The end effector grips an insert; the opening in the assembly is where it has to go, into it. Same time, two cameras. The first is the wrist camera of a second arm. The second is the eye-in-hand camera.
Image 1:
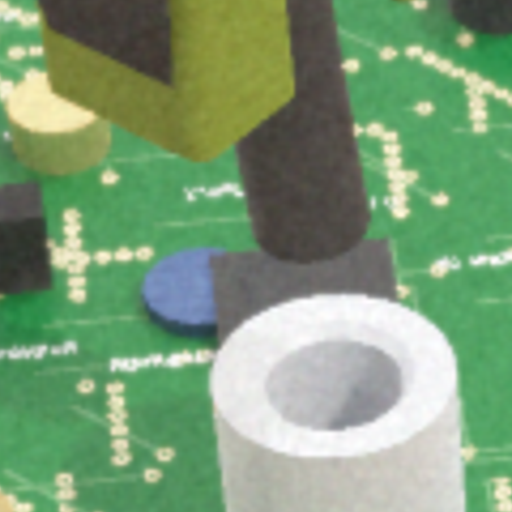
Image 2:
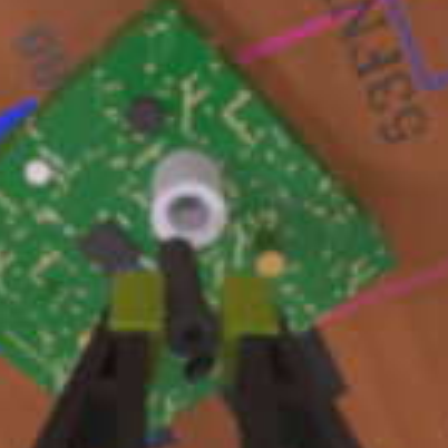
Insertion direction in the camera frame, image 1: [-0.09, 0.70, 0.71]
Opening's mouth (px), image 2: (188, 216)

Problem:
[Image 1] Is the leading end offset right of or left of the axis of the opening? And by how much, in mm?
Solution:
Left, 0.4 mm
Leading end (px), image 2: (175, 252)
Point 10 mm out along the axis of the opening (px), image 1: (320, 232)
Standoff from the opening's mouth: 7.8 mm
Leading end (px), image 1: (310, 221)
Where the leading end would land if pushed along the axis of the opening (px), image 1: (321, 332)

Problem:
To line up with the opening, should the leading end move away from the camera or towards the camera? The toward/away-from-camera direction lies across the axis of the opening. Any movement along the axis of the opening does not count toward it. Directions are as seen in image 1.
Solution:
Towards

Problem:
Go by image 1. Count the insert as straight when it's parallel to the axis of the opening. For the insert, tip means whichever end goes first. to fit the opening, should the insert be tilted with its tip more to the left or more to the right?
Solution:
left

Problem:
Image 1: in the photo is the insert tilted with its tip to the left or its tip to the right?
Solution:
right
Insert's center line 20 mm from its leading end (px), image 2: (189, 322)
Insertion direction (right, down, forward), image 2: [0.01, -0.56, 0.83]
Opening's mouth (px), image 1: (333, 375)
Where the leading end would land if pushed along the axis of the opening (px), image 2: (175, 229)
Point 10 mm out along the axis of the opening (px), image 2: (190, 245)

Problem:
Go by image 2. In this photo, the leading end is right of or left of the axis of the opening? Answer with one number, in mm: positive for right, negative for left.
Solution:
-2.4
